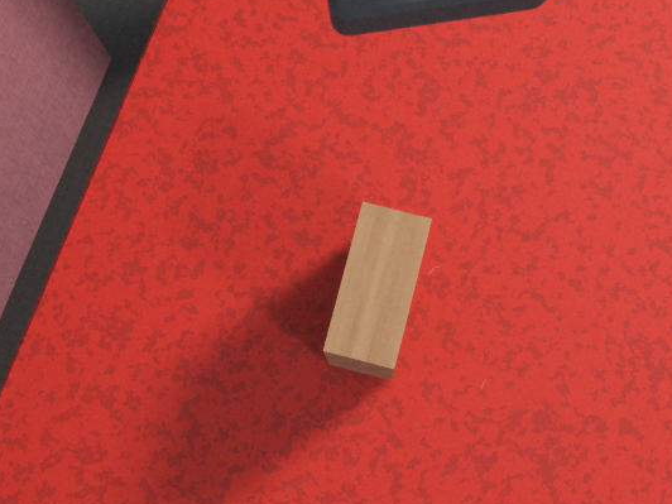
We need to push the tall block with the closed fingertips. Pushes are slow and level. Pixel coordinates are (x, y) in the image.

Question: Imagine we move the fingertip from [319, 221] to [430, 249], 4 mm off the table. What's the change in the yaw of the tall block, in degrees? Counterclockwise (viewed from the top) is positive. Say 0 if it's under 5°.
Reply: -39
